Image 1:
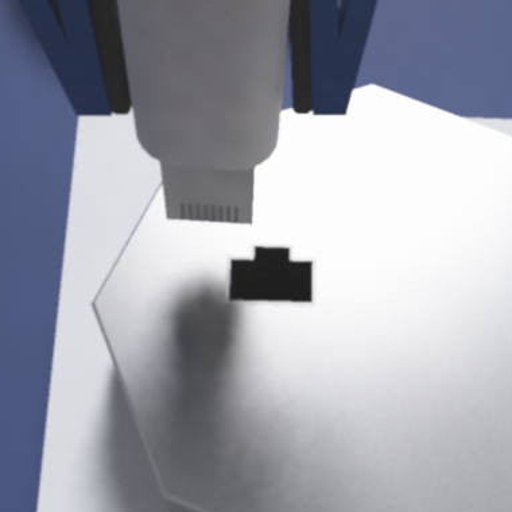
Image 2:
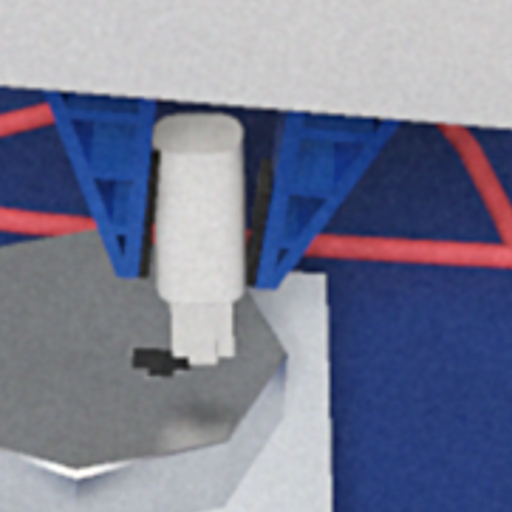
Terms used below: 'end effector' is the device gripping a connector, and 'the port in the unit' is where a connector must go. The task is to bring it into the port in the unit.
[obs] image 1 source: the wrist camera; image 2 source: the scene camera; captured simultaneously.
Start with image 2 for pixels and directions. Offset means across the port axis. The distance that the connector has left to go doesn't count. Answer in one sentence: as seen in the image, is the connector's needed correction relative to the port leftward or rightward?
Its needed correction is leftward.

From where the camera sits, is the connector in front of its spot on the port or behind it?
in front

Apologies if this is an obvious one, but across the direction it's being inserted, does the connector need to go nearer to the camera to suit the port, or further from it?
further

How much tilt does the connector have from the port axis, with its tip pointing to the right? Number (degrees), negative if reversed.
+3

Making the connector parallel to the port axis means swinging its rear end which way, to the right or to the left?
Right

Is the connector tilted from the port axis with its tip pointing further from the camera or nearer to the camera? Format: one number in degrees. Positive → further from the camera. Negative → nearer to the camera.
0

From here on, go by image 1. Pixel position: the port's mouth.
(271, 280)

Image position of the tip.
(210, 202)

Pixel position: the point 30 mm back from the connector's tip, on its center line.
(205, 20)

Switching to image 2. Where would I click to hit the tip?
(203, 346)

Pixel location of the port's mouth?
(161, 359)

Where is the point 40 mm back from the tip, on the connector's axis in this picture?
(198, 177)

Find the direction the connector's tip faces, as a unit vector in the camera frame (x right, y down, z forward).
[0.04, 0.84, 0.55]

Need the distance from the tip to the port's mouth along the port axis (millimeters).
8.7 mm

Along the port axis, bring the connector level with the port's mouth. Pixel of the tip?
(202, 381)

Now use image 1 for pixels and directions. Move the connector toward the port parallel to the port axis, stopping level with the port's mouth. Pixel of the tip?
(215, 240)
